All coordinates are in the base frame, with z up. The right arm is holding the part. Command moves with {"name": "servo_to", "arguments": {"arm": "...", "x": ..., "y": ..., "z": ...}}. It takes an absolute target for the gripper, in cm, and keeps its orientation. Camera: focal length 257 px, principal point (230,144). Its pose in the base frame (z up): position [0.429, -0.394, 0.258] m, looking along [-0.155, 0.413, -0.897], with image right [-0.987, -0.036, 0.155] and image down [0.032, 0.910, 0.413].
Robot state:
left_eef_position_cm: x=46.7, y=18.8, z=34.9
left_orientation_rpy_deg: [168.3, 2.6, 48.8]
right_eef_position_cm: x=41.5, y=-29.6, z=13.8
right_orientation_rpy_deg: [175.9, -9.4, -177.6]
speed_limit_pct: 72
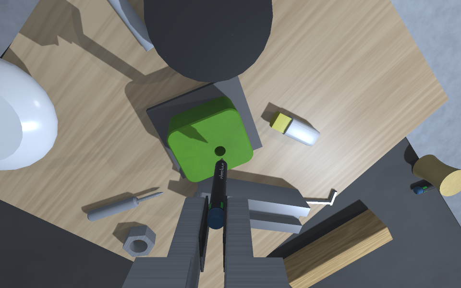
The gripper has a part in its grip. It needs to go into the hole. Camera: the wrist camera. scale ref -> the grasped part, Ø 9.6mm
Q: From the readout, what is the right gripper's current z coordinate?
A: 13.8 cm
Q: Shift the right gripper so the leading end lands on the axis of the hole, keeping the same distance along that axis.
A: {"name": "servo_to", "arguments": {"arm": "right", "x": 41.5, "y": -29.6, "z": 13.8}}
